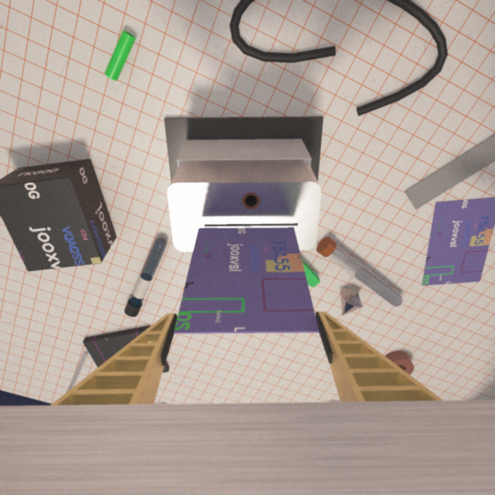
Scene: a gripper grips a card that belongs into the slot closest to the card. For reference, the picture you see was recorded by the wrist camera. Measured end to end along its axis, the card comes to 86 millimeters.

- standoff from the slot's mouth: 0.78 cm
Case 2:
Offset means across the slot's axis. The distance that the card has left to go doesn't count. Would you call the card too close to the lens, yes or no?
Yes
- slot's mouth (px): (251, 225)
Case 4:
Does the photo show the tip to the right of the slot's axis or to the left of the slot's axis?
left
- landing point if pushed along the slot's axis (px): (246, 221)
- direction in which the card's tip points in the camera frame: [0.00, -0.50, 0.87]
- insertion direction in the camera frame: [-0.01, -0.50, 0.87]
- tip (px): (246, 227)
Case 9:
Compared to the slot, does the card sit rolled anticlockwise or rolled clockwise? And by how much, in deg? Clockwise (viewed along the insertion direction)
0.0 deg
